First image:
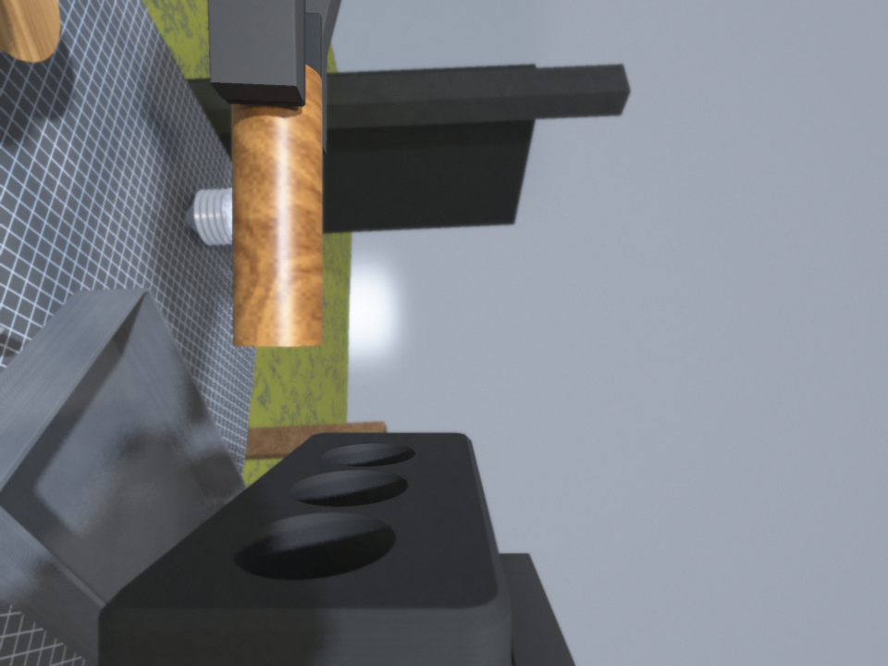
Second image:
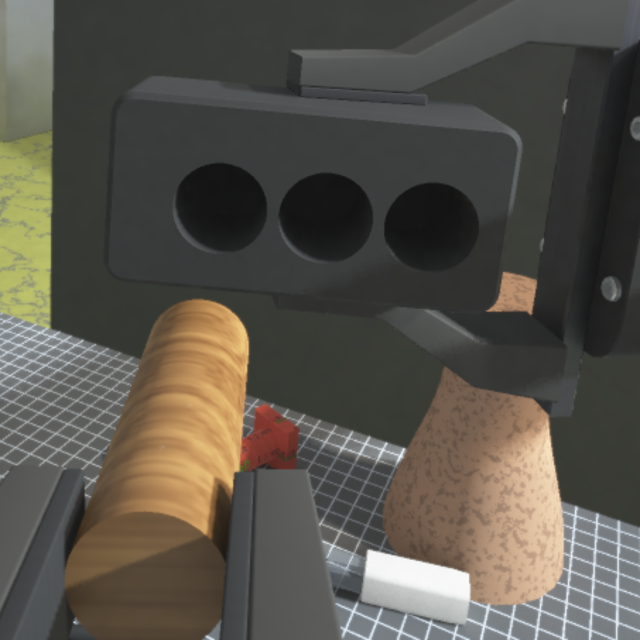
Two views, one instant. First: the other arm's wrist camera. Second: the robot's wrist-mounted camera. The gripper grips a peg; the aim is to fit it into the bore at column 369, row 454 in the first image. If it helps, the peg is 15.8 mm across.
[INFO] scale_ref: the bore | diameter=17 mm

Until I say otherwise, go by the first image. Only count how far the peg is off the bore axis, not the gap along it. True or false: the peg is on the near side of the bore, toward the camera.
False

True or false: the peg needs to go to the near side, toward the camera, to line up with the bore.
True
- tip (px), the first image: [278, 345]
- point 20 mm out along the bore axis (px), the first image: [369, 345]
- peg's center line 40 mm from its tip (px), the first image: [278, 127]
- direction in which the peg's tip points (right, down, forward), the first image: [0.00, 1.00, 0.01]
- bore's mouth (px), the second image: [220, 209]
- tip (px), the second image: [198, 346]
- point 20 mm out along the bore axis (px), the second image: [210, 245]
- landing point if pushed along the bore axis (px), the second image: [209, 296]
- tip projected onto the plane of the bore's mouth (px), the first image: [279, 453]

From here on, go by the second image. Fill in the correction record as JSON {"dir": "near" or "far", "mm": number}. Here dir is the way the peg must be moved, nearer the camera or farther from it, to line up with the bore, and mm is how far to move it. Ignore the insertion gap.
{"dir": "near", "mm": 16.7}
